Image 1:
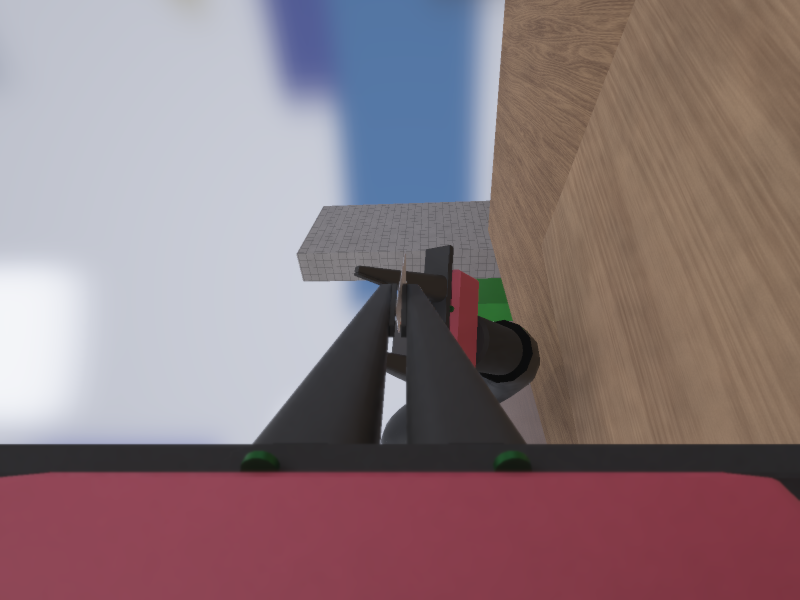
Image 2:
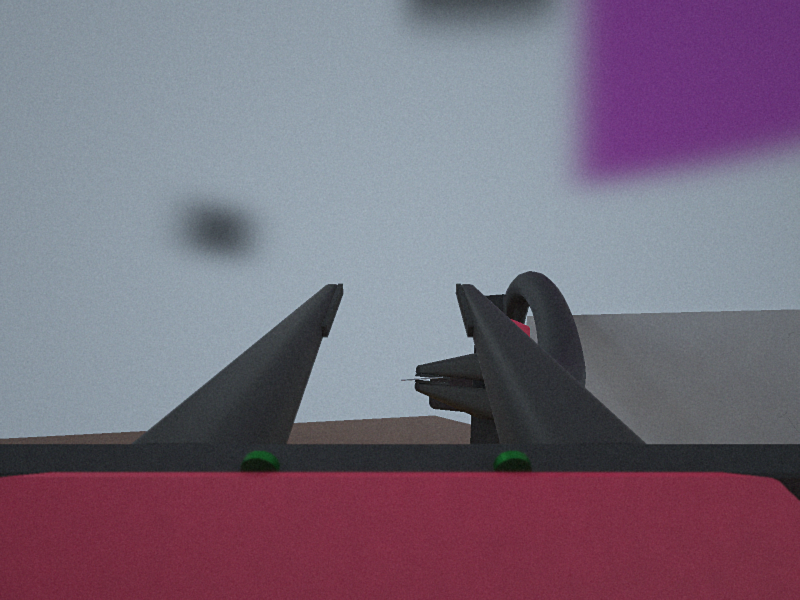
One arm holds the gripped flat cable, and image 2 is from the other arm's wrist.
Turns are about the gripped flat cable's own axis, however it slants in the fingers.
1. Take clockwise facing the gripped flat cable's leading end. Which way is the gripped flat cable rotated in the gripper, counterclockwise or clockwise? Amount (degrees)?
counterclockwise, 9 degrees
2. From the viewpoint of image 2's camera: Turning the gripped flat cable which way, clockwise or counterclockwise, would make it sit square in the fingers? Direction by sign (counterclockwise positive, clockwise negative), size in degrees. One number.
-9
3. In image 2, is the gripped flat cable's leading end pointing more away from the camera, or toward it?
toward
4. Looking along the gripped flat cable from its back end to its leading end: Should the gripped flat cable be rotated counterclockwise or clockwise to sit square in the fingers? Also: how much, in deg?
counterclockwise, 9 degrees
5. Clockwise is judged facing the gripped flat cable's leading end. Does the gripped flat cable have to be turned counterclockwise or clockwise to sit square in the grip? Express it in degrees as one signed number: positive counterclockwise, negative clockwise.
-9
